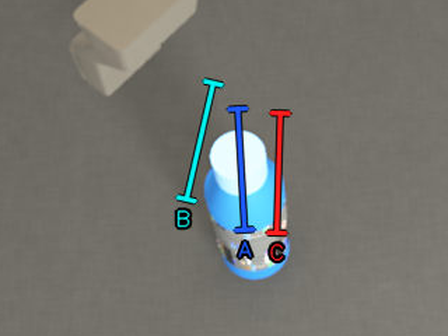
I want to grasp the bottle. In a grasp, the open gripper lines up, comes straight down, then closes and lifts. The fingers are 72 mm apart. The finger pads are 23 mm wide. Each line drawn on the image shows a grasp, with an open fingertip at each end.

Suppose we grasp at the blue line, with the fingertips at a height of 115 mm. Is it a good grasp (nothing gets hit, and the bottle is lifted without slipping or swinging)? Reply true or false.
true
